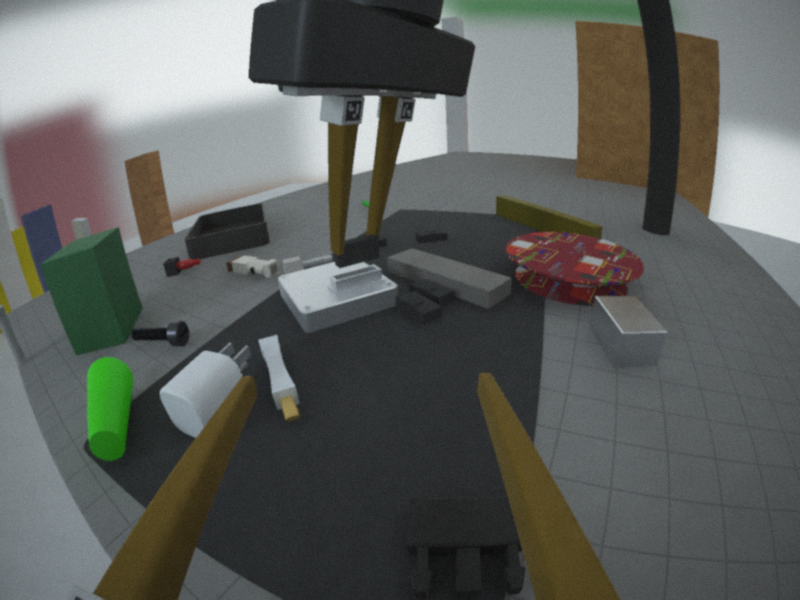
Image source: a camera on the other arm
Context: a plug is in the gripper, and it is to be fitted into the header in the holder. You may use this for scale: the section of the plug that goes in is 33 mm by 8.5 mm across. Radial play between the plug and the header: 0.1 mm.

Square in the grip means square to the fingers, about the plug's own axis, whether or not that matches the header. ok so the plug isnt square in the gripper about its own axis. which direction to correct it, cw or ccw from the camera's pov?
ccw

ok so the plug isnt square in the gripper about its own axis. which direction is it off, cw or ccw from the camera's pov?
cw

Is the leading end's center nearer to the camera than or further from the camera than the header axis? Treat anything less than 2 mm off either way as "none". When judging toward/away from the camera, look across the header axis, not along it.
Further

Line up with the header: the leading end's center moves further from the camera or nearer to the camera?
Nearer

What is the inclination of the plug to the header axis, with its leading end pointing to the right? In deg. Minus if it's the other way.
0.0

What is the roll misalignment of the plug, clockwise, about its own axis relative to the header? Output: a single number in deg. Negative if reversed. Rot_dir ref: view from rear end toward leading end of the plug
-1.3

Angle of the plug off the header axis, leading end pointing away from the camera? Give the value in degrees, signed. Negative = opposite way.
0.9

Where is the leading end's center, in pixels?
[357, 261]

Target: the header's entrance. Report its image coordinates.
[355, 272]

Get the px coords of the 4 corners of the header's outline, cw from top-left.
[332, 276], [372, 265], [378, 269], [336, 280]

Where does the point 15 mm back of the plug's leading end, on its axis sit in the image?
[355, 242]

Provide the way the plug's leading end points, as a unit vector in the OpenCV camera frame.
[0.05, 0.89, 0.46]

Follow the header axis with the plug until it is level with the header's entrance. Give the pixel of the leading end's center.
[358, 269]

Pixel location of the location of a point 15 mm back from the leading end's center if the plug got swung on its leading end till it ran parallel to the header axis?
[355, 242]

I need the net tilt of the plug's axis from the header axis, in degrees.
0.9°
